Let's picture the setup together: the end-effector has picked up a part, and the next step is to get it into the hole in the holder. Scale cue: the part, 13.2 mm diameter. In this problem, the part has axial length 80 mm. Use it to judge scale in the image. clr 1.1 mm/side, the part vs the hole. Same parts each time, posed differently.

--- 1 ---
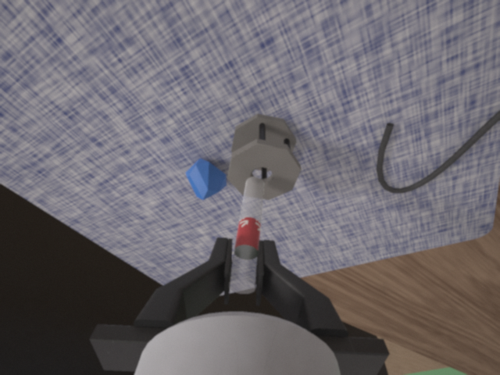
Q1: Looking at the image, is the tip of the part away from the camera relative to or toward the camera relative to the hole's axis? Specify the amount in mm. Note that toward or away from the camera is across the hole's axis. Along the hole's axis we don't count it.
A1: 0 mm

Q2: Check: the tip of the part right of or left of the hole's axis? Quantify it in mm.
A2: Left, 5 mm

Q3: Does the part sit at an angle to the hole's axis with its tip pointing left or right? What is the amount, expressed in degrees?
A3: Right, 4°

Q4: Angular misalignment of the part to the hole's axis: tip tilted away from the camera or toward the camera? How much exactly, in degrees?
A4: Away, 3°
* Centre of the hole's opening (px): [262, 176]
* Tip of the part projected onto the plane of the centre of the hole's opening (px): [255, 175]

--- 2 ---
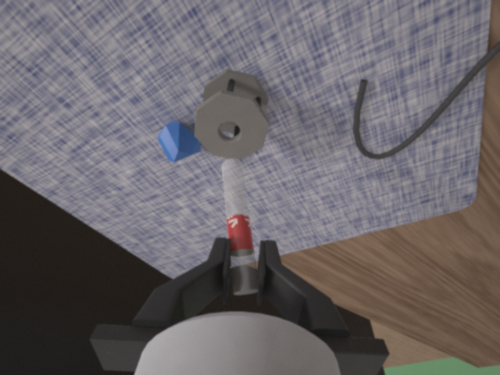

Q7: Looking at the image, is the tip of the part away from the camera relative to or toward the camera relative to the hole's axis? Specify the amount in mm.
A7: Away, 5 mm

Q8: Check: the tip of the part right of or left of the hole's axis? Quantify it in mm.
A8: Right, 4 mm

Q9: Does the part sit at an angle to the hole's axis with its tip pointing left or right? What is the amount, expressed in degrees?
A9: Left, 11°

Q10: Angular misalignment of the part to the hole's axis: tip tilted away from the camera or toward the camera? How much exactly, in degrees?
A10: Toward, 13°
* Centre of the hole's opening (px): [229, 132]
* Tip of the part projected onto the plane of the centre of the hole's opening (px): [234, 139]

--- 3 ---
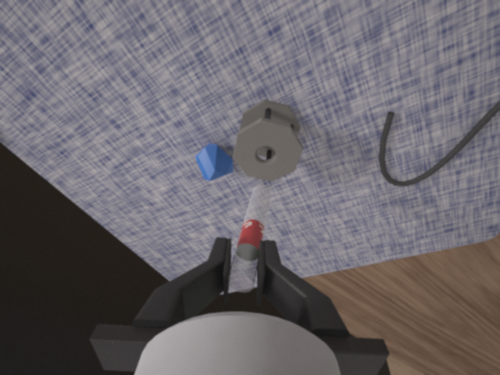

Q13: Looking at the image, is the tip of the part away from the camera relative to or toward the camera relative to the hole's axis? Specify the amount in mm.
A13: Away, 13 mm

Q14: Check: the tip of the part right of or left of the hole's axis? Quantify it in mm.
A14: 0 mm

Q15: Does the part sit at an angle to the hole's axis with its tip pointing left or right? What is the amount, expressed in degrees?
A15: Right, 5°

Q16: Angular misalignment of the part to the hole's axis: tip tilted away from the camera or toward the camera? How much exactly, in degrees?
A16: Away, 5°
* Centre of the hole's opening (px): [265, 155]
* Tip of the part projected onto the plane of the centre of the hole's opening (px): [264, 169]

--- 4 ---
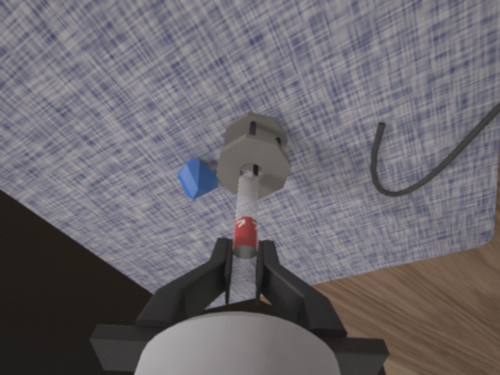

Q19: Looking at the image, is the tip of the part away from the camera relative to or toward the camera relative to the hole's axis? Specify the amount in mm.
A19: Away, 1 mm

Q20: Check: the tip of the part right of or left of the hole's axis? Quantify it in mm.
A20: Left, 2 mm

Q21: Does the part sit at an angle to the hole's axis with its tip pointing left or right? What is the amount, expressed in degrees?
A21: Left, 1°

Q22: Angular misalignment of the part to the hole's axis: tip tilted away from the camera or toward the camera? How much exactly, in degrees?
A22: Toward, 4°
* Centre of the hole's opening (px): [251, 173]
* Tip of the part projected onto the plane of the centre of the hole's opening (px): [249, 173]

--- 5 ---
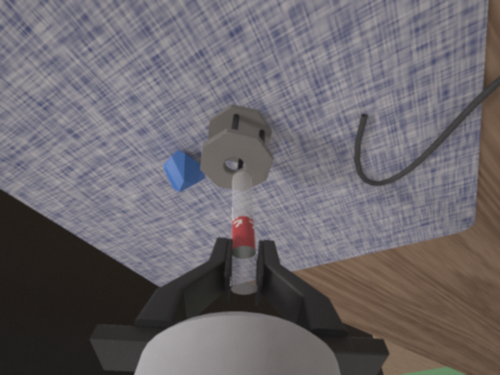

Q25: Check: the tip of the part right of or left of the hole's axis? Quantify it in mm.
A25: Right, 6 mm

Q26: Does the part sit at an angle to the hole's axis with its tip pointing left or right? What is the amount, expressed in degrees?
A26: Left, 4°

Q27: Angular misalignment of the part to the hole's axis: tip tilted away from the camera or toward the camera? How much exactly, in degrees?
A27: Toward, 1°
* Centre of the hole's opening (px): [234, 166]
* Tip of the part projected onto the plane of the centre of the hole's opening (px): [242, 166]

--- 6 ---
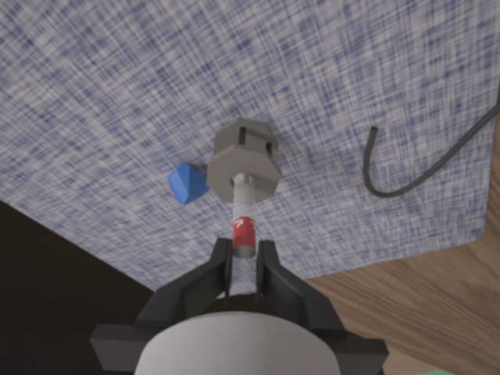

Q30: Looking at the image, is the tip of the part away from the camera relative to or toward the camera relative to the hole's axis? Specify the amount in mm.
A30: Toward, 3 mm

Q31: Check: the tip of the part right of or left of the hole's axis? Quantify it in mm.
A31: Right, 2 mm

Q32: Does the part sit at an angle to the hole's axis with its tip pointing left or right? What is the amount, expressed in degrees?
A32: Left, 3°

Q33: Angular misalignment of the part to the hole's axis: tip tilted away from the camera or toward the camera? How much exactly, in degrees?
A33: 0°
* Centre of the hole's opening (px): [241, 181]
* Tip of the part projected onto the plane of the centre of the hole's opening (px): [244, 178]

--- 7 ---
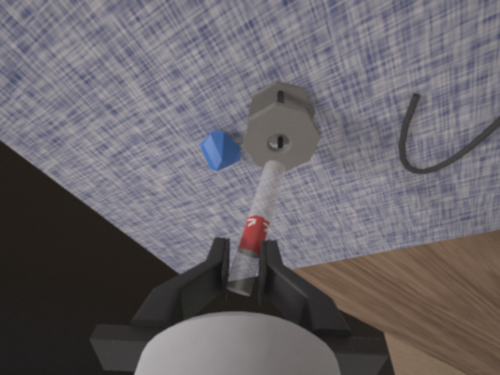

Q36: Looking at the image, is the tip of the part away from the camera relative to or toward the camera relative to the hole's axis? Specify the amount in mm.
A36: Away, 1 mm

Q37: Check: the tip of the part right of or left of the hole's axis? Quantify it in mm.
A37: Left, 2 mm

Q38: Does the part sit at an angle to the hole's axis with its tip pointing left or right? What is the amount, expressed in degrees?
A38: Right, 13°

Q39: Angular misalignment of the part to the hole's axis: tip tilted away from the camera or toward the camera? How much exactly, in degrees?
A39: Toward, 15°
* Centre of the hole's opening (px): [279, 144]
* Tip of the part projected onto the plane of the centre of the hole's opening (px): [275, 145]
